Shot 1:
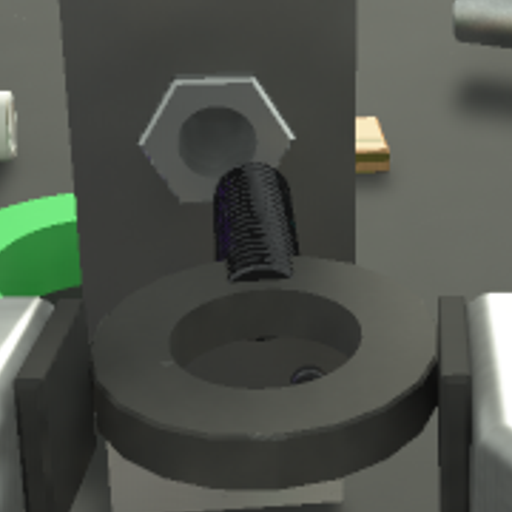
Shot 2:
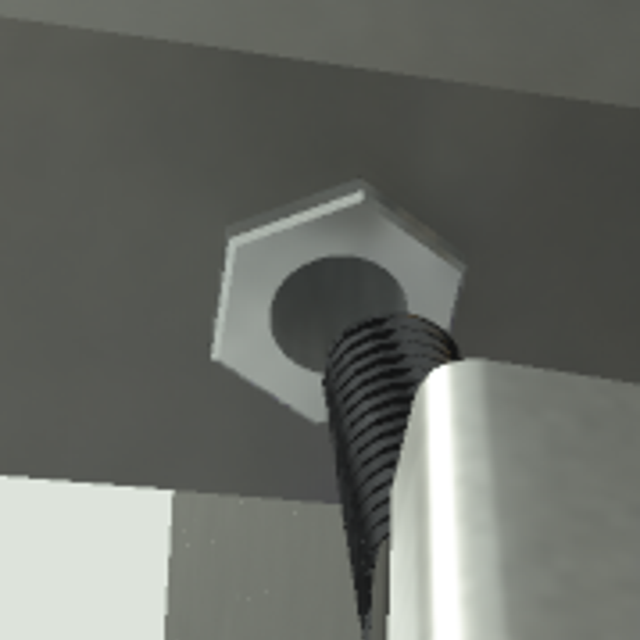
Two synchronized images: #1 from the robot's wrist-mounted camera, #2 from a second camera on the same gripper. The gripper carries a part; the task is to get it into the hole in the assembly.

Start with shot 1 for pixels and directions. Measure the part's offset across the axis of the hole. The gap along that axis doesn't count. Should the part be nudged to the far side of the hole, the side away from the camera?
No
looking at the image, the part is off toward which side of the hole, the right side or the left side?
the right side
